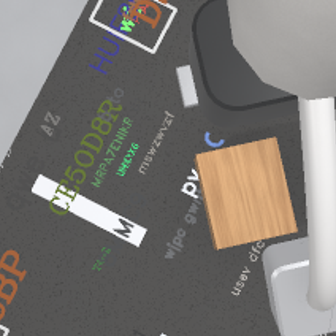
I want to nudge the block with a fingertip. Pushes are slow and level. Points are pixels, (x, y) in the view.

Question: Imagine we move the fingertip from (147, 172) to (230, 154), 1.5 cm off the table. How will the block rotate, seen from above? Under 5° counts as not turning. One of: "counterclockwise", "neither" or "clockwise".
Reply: clockwise
